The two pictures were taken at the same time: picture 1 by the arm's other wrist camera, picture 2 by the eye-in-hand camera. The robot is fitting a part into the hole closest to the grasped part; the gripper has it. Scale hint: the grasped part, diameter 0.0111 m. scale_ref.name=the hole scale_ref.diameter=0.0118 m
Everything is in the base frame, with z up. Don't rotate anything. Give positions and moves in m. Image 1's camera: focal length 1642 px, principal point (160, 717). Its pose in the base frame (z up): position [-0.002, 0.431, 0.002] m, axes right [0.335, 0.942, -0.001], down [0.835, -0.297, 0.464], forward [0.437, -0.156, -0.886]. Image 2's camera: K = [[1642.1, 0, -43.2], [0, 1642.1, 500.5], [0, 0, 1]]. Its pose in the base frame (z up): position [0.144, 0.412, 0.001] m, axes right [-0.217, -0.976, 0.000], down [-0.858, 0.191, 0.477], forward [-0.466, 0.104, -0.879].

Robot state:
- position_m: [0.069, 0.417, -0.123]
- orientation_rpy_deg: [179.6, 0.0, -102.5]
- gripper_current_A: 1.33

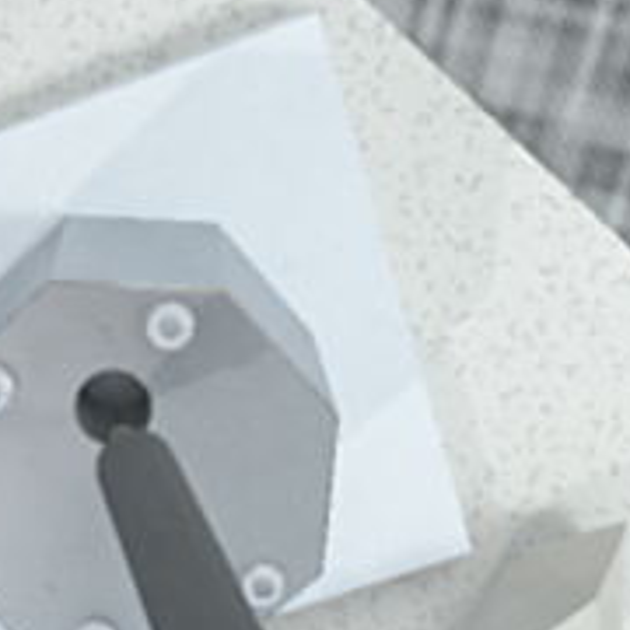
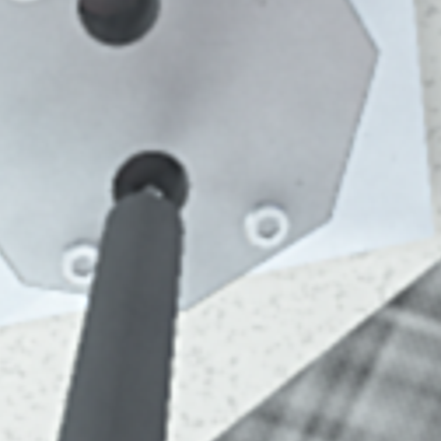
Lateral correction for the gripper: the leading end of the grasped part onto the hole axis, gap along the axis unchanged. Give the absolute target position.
[0.067, 0.417, -0.123]

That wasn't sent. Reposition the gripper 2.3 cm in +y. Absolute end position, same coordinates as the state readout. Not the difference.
[0.069, 0.440, -0.123]
